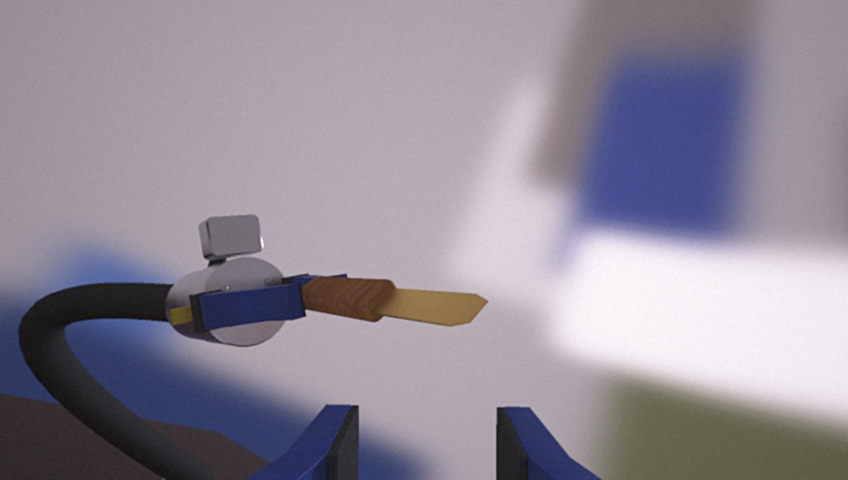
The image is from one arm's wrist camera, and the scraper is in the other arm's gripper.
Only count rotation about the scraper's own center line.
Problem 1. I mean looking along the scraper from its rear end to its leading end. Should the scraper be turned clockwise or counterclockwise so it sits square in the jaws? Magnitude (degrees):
Counterclockwise, 27°
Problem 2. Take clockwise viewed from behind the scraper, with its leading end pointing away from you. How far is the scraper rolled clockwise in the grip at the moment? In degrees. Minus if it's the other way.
27
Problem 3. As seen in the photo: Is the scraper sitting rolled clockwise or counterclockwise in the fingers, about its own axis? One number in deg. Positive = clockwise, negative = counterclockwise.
-27
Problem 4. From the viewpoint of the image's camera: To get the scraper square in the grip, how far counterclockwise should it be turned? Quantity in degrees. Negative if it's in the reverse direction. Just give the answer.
-27
